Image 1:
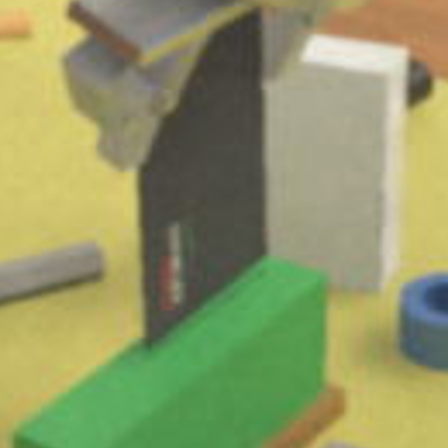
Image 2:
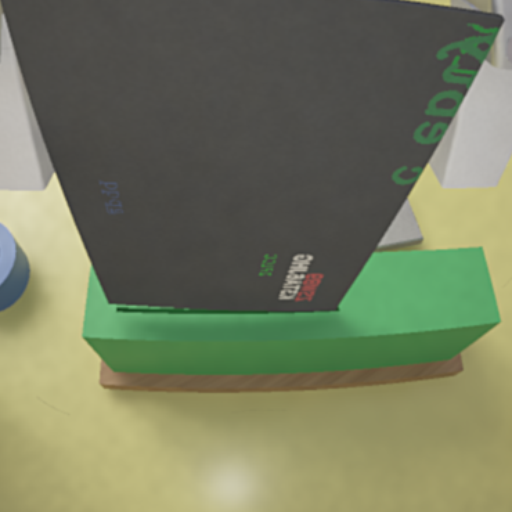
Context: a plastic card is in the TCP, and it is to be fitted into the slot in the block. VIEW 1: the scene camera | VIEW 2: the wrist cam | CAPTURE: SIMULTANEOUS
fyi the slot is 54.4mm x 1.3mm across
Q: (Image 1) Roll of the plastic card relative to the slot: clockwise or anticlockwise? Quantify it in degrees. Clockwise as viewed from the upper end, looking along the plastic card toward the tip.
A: Clockwise, 1°
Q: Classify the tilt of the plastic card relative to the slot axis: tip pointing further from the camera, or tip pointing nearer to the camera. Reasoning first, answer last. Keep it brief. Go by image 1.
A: Tip at (208, 302)
50 mm back along its center line: (202, 132)
If it were straight, that would be at (208, 128)
The difference has a component of 4.0 px nearer to the camera
At about 1.78 px/mm, that's 4.0 / 1.78 = 2.2 mm
Its upper end leans asin(2.2 / 50) = 3° that way, so its tip points further from the camera
So: Further
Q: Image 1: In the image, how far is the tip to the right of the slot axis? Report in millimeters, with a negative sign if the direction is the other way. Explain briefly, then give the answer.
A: Tip at (208, 302), slot at (206, 313)
Gap along the axis ≈ 2.7 mm
Pushed straight in, it lands at (208, 311)
Its miss has a component of 2.0 px to the right
Scale that way ≈ 3.87 px/mm
Offset = 2.0 / 3.87 = 0.5 mm
So: 0.5
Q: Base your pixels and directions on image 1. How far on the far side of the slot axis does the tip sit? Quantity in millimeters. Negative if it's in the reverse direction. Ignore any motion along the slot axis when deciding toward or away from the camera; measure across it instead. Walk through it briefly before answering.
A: Image 1: tip at (208, 302), slot at (206, 313)
Image 2: tip at (222, 308), slot at (227, 311)
Let g be the gap along the axis, d the offset away from image 1's camera, and s the offset to the right in image 1
s ≈ 0.5 mm
In image 1 it looks 2.9 mm out along the axis: 0.86 g + 0.51 d = 2.9
In image 2 it looks -1.2 mm across the axis (right is positive): -0.83 d - 0.56 s = -1.2
Solving: g = 2.7 mm, d = 1.1 mm
So: 1.1
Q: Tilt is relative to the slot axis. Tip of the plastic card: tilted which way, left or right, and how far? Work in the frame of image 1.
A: 2° to the right
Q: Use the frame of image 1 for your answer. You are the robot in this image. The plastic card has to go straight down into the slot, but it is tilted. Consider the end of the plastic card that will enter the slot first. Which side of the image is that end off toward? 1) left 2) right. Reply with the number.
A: 2
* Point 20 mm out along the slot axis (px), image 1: (206, 245)
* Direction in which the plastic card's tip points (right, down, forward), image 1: [0.03, 0.89, 0.45]
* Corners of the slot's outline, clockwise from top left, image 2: (120, 307), (335, 306), (335, 311), (119, 312)
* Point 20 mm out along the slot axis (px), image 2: (227, 278)
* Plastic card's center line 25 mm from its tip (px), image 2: (227, 263)
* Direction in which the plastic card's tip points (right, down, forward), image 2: [-0.09, 0.61, 0.78]
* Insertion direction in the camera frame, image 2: [-0.03, 0.61, 0.79]
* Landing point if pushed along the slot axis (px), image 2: (222, 312)
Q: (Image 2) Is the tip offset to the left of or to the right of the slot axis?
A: Left
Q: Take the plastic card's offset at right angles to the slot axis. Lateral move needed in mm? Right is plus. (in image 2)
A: 1.2 mm
